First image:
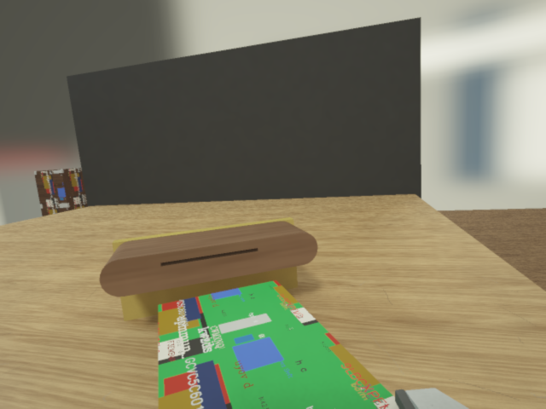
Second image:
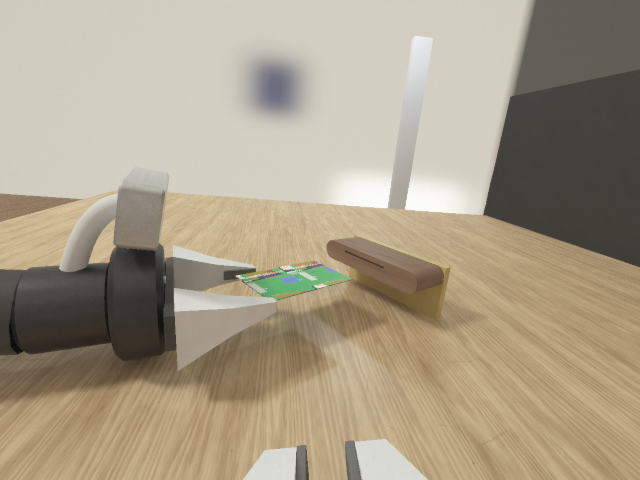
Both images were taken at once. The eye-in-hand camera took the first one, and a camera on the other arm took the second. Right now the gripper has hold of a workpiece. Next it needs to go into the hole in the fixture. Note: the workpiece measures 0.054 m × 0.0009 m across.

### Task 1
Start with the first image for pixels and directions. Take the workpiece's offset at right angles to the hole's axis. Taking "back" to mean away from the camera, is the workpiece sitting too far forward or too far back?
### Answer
too far back

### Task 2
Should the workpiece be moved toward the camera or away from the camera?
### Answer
toward the camera

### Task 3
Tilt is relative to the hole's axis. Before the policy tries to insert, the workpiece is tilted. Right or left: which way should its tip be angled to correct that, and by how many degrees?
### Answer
Right, 3.0 degrees

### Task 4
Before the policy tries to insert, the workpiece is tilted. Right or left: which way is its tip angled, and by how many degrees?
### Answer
Left, 3.0 degrees

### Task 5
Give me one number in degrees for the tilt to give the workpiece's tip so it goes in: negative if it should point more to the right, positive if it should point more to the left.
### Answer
-3.0°
